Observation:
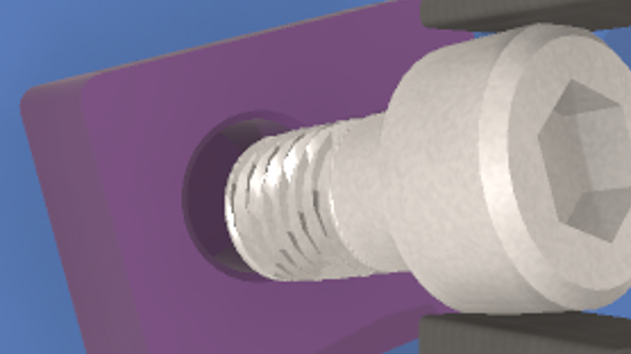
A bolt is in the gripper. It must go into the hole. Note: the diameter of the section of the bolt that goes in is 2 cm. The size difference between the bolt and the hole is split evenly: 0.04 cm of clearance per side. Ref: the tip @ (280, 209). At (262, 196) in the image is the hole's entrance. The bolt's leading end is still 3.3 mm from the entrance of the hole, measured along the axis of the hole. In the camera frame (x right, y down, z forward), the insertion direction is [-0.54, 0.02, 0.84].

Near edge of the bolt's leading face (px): (225, 204)
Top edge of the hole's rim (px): (267, 119)
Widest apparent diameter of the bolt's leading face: 136 px
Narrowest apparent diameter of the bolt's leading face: 105 px
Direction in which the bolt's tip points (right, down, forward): [-0.71, 0.14, 0.69]
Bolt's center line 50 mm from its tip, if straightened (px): (504, 222)
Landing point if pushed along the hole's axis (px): (270, 208)
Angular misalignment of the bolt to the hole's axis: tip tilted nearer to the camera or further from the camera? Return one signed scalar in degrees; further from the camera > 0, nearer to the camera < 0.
-12.2
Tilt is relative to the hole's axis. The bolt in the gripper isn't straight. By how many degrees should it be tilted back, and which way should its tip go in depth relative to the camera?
12.2°, tip away from the camera
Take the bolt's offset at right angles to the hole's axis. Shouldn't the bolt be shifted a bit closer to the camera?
Yes
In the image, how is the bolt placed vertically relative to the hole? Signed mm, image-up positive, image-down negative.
-1.6 mm
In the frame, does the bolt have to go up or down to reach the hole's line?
It has to go up in the frame.
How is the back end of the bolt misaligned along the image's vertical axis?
Tilted up
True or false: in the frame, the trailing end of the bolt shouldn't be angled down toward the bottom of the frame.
False
